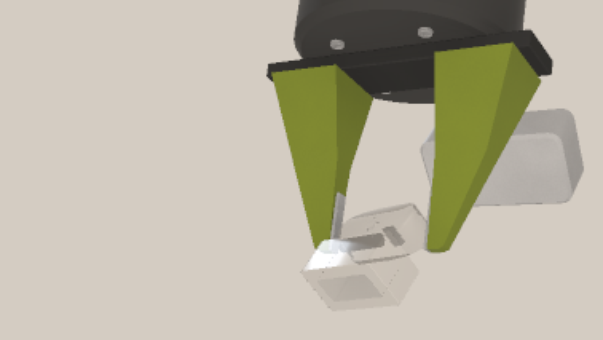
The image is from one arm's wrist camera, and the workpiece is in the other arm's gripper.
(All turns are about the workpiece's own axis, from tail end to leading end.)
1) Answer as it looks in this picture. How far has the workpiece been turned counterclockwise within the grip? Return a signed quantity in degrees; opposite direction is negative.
15

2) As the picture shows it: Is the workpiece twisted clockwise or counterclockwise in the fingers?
counterclockwise

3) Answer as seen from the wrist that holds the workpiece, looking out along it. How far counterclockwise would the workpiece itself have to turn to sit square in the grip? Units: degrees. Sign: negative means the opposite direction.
15

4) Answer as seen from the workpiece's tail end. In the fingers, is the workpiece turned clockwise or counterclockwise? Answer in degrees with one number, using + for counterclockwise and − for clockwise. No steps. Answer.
-15
